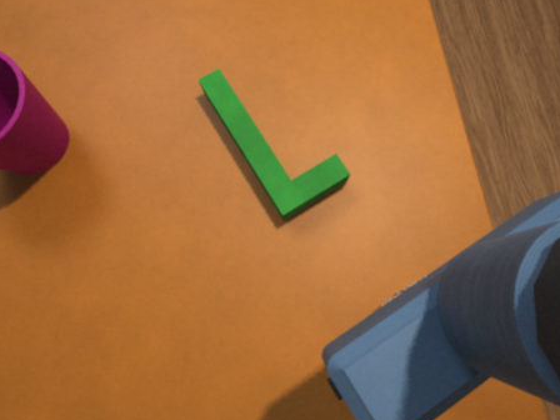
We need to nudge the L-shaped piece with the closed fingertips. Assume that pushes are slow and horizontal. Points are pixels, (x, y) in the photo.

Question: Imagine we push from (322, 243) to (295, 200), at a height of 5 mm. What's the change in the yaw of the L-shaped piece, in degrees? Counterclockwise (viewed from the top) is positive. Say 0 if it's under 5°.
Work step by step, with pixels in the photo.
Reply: In the photo, it goes mostly up.
The center of mass is at (267, 152).
The push's line passes through the center of mass.
Pushing up, through the center of mass, slides it with almost no turn.
Answer: 0
